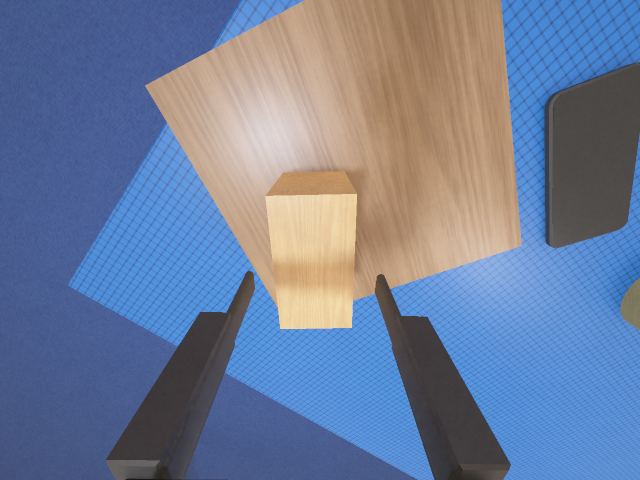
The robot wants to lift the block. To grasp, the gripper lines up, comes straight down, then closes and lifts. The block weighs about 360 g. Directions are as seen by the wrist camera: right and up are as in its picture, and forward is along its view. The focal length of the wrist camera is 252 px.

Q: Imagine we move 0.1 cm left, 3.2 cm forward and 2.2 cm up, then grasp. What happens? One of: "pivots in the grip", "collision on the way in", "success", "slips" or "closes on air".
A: success

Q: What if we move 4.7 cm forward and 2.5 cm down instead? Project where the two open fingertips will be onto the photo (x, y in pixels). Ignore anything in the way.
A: (268, 300) and (363, 302)

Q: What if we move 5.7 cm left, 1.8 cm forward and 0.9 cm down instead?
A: (187, 288) and (297, 290)

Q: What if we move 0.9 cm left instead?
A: (241, 280) and (362, 283)

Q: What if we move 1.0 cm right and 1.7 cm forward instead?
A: (273, 277) and (382, 279)

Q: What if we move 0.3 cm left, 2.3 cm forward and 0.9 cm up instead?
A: (259, 265) and (365, 267)

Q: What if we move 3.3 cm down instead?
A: (254, 326) and (375, 328)

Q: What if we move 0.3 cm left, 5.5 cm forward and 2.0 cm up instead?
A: (267, 249) and (359, 251)

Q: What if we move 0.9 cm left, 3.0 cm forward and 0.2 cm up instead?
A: (253, 272) and (356, 275)
